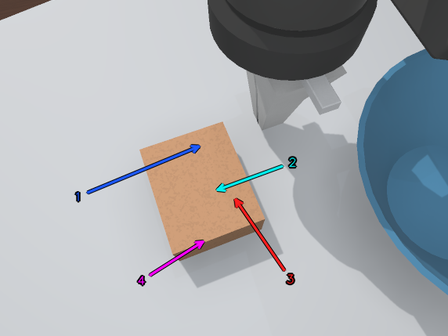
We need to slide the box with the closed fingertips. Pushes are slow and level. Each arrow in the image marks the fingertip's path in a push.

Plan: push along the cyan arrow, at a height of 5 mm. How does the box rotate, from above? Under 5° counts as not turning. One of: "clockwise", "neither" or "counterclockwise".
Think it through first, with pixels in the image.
The push goes from (282, 166) to (217, 189).
In the image, it goes mostly left.
The center of mass is at (201, 190). Projected to the push's height, it's at (202, 194).
The push's line passes through the center of mass.
Pushing left, through the center of mass, slides it with almost no turn.
Answer: neither
